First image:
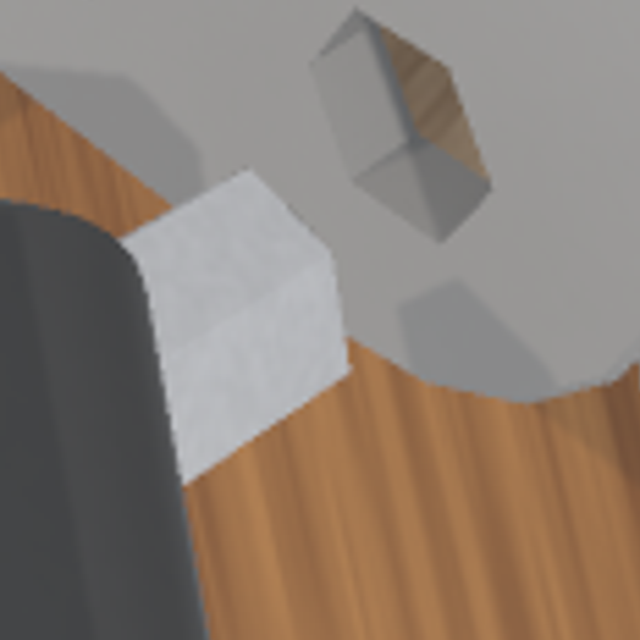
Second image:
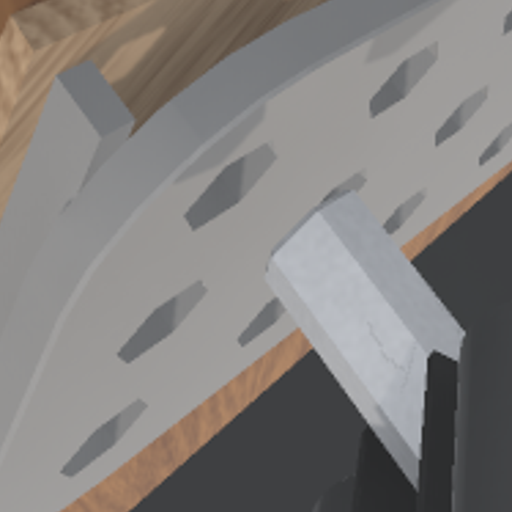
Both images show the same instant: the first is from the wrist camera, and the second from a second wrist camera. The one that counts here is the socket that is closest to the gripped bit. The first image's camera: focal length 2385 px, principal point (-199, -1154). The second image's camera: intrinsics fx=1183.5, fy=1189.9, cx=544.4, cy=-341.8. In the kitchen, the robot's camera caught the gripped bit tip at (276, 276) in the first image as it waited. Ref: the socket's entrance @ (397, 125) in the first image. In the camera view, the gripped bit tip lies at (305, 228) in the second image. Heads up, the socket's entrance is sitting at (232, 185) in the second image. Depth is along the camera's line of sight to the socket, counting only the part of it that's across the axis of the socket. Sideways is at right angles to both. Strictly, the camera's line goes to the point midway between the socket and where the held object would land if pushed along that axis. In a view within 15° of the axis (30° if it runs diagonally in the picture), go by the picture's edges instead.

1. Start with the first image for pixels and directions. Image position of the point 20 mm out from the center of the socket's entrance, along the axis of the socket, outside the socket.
(68, 353)
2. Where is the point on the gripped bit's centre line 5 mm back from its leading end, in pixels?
(194, 328)
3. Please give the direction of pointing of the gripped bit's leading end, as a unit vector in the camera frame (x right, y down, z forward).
[0.79, -0.06, 0.60]
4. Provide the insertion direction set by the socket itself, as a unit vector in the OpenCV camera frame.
[0.79, -0.12, 0.61]
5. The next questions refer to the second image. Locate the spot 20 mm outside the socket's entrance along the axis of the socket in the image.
(387, 386)
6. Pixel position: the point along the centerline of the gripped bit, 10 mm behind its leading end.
(384, 333)
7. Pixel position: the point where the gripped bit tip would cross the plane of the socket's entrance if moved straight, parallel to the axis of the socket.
(248, 156)
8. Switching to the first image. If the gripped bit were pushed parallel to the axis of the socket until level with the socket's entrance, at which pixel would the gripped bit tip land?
(389, 195)
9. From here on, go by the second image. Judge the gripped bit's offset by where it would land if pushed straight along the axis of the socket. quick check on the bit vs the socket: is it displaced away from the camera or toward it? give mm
toward the camera, 2.8 mm
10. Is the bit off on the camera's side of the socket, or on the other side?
the camera's side
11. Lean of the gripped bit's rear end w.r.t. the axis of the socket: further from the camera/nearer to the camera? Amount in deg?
Further, 3 deg
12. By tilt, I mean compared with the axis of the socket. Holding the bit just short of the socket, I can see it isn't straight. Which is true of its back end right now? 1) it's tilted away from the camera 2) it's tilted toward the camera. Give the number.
1
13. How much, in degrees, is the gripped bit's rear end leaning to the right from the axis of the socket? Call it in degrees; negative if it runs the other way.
-1
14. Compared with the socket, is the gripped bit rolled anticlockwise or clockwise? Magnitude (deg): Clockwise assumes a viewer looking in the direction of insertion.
Clockwise, 13 deg
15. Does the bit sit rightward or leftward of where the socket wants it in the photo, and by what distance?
Rightward, 2.3 mm
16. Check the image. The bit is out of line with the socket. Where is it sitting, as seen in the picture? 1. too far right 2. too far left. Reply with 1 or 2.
1
